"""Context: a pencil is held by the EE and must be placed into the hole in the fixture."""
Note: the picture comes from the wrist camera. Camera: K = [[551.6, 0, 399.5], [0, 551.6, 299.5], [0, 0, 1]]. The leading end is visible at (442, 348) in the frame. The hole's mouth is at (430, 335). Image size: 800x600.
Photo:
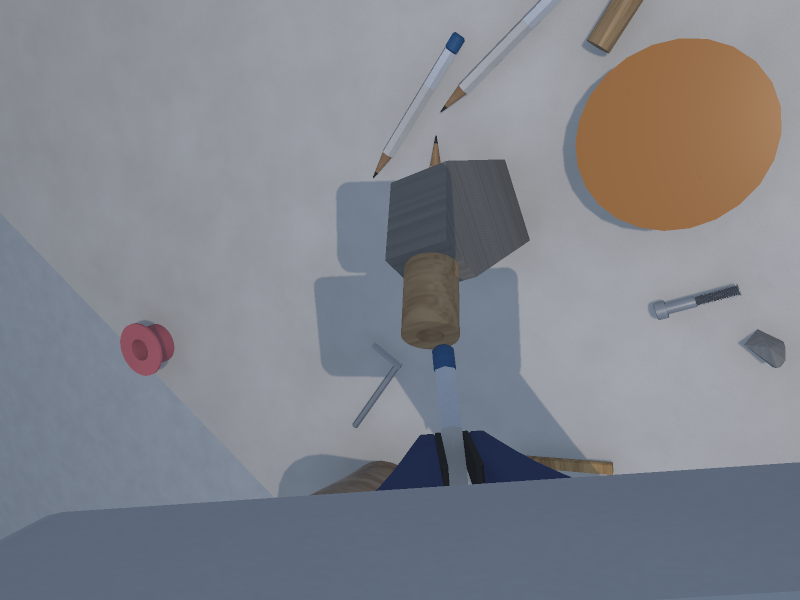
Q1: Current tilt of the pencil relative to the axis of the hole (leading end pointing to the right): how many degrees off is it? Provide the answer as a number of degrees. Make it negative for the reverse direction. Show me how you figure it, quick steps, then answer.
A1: Leading end at (442, 348)
30 mm back along its center line: (451, 429)
If it were straight, that would be at (442, 431)
The difference has a component of 8.9 px to the right
At about 3.13 px/mm, that's 8.9 / 3.13 = 2.8 mm
Its rear end leans asin(2.8 / 30) = 5° that way, so its leading end points to the left
So: -5
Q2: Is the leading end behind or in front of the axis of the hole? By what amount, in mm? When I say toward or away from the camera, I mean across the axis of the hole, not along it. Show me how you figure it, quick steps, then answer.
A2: Leading end at (442, 348), hole at (430, 335)
Gap along the axis ≈ 4.7 mm
Pushed straight in, it lands at (442, 336)
Its miss has a component of 0.4 px away from the viewer
Scale that way ≈ 1.34 px/mm
Offset = 0.4 / 1.34 = 0.3 mm
So: 0.3 mm behind
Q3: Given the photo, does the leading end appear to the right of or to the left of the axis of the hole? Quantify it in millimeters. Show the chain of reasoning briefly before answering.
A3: Leading end at (442, 348), hole at (430, 335)
Gap along the axis ≈ 4.7 mm
Pushed straight in, it lands at (442, 336)
Its miss has a component of 12.4 px to the right
Scale that way ≈ 2.82 px/mm
Offset = 12.4 / 2.82 = 4.4 mm
So: 4.4 mm right
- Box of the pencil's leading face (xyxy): [434, 344, 450, 352]
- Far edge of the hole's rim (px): (430, 342)
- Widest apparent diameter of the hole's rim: 28 px
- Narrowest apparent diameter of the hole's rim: 13 px
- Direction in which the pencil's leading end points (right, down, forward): [-0.05, -0.82, 0.58]
